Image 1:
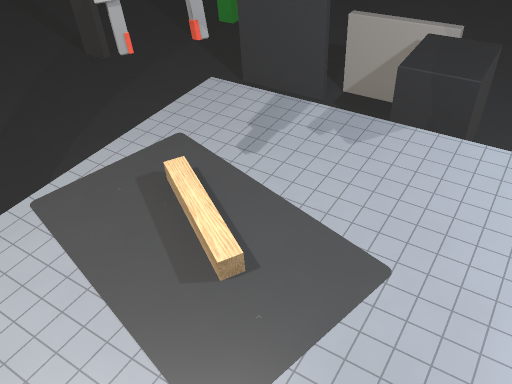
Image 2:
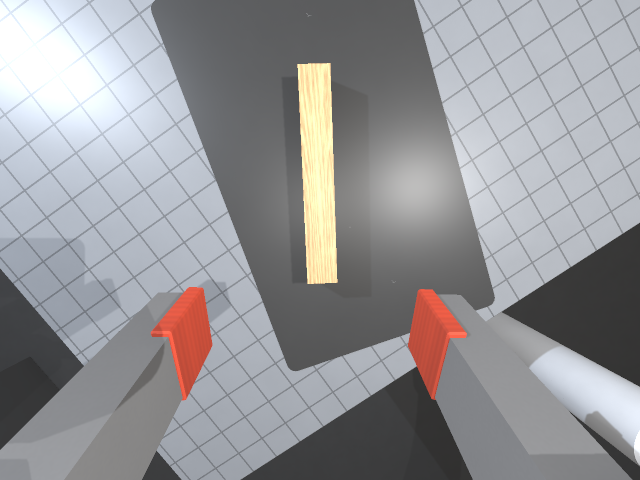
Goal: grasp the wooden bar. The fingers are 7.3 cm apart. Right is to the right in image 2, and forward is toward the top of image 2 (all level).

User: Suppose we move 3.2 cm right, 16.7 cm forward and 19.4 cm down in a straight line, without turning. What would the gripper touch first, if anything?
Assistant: The wooden bar
